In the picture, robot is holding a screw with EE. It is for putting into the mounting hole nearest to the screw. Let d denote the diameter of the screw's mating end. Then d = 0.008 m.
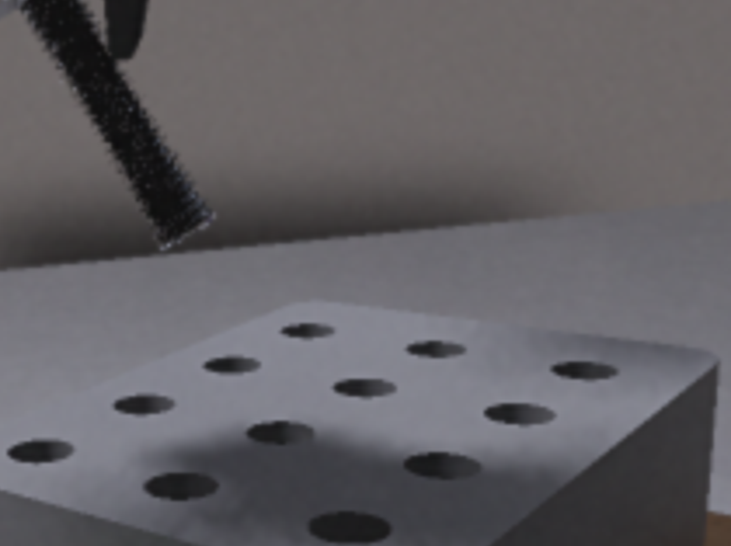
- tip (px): (188, 232)
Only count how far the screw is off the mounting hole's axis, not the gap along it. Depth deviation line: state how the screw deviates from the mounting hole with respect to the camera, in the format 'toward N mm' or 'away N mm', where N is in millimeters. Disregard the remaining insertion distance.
away 7.5 mm
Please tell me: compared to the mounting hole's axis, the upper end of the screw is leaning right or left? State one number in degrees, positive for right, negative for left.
-28
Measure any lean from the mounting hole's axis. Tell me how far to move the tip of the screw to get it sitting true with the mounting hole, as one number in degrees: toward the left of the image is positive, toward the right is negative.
28°
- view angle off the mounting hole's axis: 68°
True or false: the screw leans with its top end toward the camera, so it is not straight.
False
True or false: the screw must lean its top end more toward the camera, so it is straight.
True
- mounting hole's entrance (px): (180, 485)
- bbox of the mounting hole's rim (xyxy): [143, 472, 218, 500]
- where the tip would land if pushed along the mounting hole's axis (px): (195, 463)
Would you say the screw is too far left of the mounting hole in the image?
No
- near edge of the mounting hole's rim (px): (181, 500)
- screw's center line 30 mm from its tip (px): (58, 14)
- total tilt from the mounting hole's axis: 29°
